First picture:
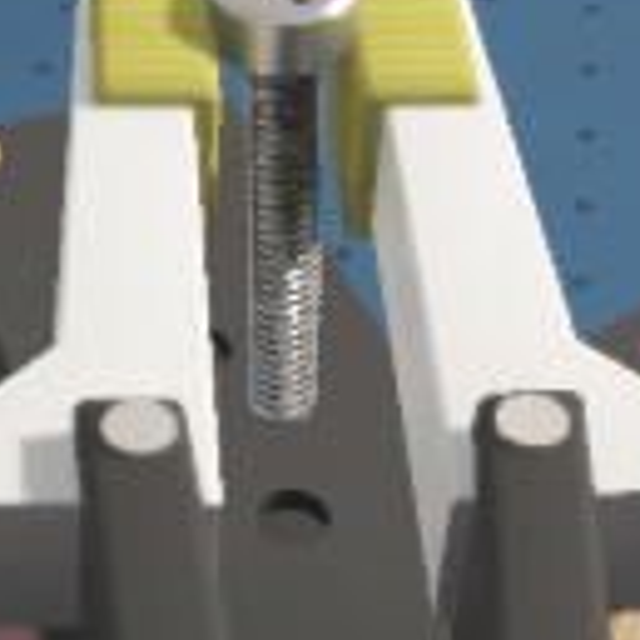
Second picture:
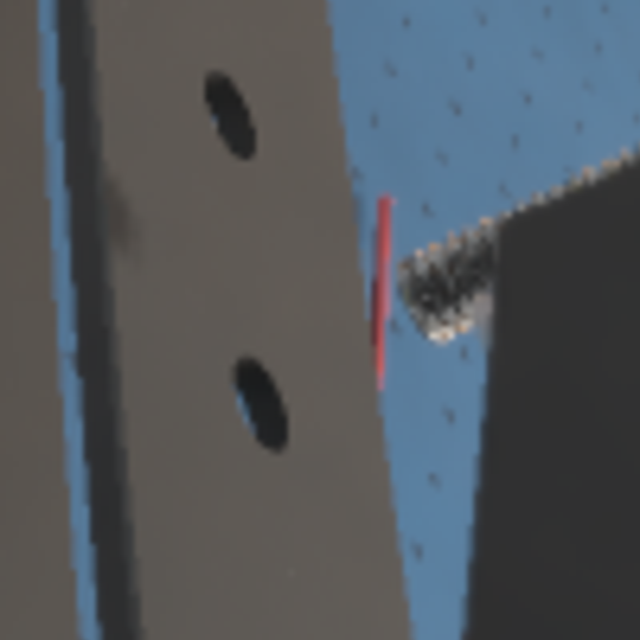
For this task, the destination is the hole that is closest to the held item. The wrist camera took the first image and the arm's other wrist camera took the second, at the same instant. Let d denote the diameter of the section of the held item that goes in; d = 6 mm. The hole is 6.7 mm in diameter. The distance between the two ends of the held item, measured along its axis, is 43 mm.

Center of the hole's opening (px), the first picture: (291, 517)
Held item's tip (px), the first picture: (282, 402)
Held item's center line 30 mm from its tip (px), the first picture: (284, 113)
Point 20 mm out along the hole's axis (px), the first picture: (308, 352)
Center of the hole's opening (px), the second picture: (261, 403)
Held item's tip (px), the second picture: (418, 302)
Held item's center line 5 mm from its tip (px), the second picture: (486, 269)
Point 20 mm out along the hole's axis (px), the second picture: (538, 297)
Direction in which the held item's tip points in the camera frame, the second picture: [-0.86, 0.46, 0.21]
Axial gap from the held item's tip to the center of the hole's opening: 12.2 mm
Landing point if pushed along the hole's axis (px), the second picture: (252, 366)
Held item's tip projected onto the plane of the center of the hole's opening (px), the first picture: (273, 500)

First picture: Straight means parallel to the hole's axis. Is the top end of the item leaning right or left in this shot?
Left.

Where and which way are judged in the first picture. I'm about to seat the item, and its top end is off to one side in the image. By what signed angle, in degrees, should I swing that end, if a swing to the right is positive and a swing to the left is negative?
3°

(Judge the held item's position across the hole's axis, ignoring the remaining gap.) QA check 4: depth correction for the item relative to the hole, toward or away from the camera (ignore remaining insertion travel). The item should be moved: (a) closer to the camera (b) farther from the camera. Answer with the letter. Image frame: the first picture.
a

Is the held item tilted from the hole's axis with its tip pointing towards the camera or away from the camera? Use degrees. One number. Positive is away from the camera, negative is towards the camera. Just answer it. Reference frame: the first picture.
-2
